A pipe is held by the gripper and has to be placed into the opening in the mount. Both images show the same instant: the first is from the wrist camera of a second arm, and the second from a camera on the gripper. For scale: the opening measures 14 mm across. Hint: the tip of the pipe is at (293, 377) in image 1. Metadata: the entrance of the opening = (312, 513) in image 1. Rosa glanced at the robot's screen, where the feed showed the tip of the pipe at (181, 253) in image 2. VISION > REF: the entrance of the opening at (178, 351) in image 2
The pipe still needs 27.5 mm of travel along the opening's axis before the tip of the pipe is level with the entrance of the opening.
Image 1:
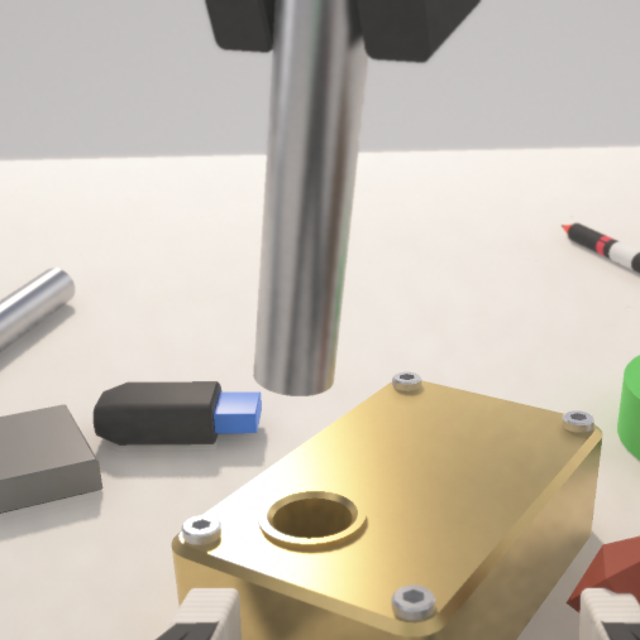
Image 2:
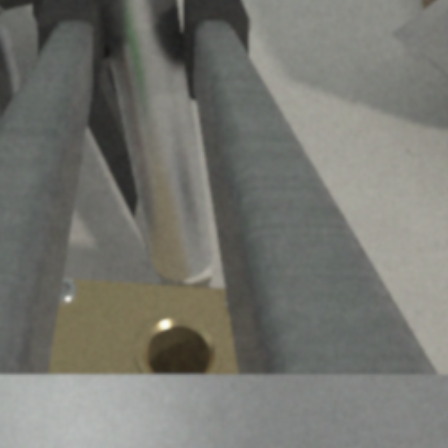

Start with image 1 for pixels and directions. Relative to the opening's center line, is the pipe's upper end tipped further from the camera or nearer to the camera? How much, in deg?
Nearer, 4°
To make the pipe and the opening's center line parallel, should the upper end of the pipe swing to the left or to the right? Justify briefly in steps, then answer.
Tip at (293, 377)
50 mm back along its center line: (321, 43)
If it were straight, that would be at (277, 36)
The difference has a component of 43.9 px to the right
At about 7.53 px/mm, that's 43.9 / 7.53 = 5.8 mm
Its upper end leans asin(5.8 / 50) = 7° that way, so its tip points to the left
Final answer: Left
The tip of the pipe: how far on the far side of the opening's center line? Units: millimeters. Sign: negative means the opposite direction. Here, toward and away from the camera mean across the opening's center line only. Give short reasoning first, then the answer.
Image 1: tip at (293, 377), opening at (312, 513)
Image 2: tip at (181, 253), opening at (178, 351)
Let g be the gap along the axis, d the offset away from image 1's camera, and s the offset to the right in image 1
s ≈ -2.0 mm
In image 1 it looks 21.8 mm out along the axis: 0.85 g + 0.52 d = 21.8
In image 2 it looks 18.2 mm out along the axis: 0.55 g - 0.68 d - 0.48 s = 18.2
Solving: g = 27.5 mm, d = -3.1 mm
Final answer: -3.1
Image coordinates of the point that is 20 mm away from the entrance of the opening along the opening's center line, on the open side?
(308, 410)
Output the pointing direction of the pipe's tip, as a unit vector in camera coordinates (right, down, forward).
[-0.14, 0.85, 0.52]
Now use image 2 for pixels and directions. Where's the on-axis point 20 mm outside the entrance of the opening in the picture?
(180, 292)
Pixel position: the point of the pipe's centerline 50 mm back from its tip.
(148, 62)
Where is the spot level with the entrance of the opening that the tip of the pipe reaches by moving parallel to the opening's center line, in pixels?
(178, 336)
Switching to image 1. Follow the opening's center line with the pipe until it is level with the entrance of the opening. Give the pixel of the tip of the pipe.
(301, 523)
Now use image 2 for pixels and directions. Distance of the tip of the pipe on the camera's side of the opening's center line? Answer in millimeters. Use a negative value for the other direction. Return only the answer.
-3.6
